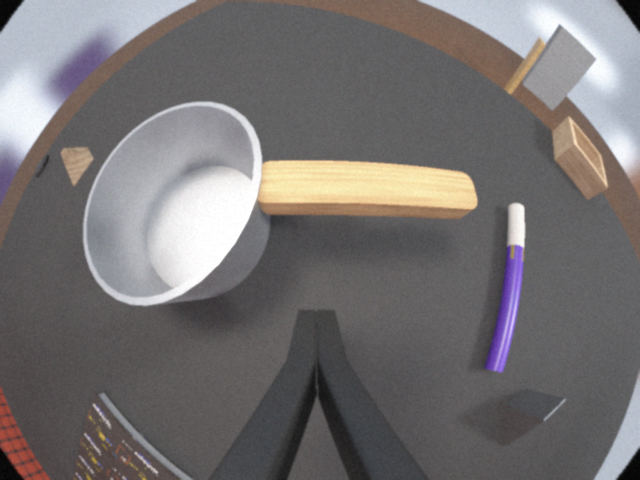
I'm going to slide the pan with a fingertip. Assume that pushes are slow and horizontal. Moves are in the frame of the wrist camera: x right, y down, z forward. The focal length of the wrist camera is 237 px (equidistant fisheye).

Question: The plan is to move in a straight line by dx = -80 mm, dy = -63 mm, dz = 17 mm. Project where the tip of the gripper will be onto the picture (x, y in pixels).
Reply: [173, 196]

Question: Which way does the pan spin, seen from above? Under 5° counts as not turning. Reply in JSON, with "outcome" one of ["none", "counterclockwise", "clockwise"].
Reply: {"outcome": "none"}

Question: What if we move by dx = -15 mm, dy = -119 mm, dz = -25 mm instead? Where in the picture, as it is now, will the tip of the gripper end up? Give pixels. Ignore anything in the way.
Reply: [279, 38]

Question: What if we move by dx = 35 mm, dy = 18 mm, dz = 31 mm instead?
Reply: [378, 338]

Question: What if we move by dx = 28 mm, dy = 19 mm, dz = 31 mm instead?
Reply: [366, 339]

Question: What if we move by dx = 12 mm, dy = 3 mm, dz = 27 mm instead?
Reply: [340, 317]

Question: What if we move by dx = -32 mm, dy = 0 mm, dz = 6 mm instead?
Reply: [247, 323]

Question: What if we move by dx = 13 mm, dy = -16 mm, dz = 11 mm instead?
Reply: [345, 290]

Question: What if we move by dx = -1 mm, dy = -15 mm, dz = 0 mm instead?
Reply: [312, 296]
